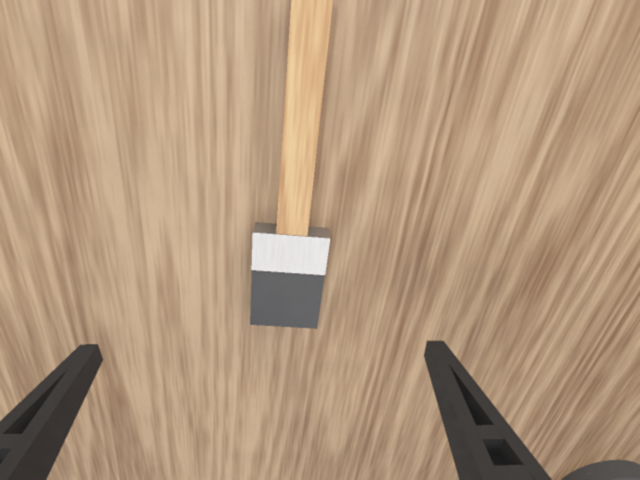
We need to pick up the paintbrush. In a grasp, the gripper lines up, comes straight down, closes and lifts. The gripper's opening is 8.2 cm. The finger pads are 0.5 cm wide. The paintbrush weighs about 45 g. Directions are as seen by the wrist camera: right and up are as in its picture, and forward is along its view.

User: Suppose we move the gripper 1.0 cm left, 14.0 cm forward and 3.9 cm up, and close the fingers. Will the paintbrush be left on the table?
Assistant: No.

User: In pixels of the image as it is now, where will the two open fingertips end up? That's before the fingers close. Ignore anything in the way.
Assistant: (208, 220) and (348, 220)

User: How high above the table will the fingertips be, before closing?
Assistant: 0.5 cm

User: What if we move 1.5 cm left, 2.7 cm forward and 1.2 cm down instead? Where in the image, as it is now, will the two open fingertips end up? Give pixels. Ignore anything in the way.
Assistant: (99, 366) and (357, 362)

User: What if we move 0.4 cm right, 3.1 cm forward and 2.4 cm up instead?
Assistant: (163, 253) and (414, 252)

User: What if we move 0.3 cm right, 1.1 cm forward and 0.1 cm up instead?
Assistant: (134, 339) and (427, 336)

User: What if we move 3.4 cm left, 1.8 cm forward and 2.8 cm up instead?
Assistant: (18, 239) and (298, 239)
